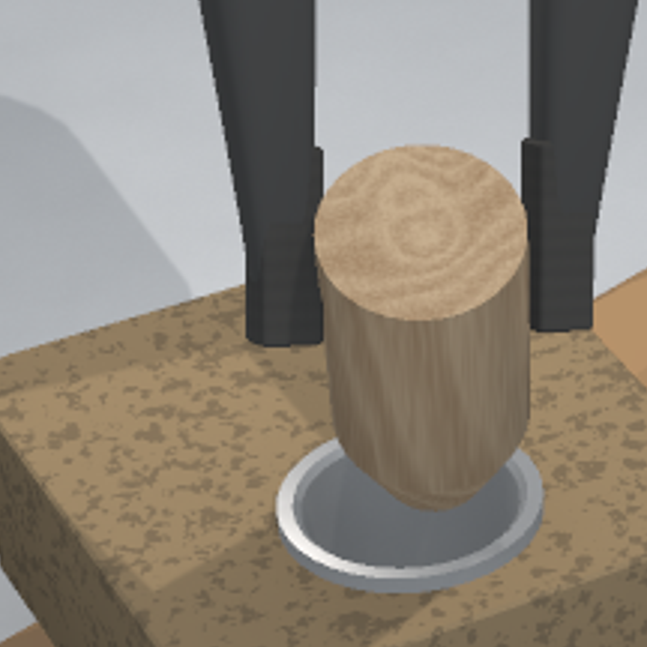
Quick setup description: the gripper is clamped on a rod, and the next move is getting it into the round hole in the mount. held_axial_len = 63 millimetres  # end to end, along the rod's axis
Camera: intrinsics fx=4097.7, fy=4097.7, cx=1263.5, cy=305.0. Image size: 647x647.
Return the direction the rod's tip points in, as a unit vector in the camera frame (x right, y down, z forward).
[-0.14, 0.53, 0.84]
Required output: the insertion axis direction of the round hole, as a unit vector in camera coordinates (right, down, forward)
[-0.06, 0.82, 0.56]
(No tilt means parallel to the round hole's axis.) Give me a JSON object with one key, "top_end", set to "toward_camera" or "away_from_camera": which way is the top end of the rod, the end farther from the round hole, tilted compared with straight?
{"top_end": "toward_camera"}
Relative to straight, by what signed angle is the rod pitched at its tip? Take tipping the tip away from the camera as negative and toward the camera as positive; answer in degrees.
-24°
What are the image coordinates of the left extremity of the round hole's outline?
(300, 506)
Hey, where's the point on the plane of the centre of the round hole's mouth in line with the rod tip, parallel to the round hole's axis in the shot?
(438, 512)
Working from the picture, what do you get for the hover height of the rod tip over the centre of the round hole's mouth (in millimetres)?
9
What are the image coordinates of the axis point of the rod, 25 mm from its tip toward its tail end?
(429, 377)
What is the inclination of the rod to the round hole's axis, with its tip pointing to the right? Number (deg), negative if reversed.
0
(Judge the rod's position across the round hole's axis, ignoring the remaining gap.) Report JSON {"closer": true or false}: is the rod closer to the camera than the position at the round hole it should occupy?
{"closer": true}
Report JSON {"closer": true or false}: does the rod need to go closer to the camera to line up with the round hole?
{"closer": false}
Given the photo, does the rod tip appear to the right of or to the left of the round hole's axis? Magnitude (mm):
4 mm right
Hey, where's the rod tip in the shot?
(434, 465)
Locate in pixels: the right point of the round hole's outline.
(519, 488)
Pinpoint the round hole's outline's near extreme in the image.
(415, 563)
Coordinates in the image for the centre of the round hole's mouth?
(410, 497)
